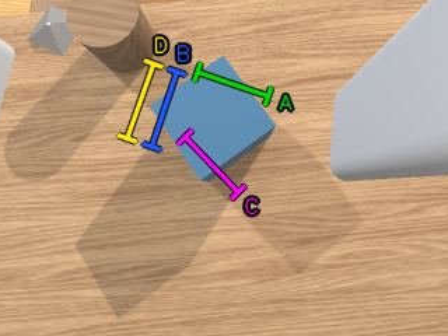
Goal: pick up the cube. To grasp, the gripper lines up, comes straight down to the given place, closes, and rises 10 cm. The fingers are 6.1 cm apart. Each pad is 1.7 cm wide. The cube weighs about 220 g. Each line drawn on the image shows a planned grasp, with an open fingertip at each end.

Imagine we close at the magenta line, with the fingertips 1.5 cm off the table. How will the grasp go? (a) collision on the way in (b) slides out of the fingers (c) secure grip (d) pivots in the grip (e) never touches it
a
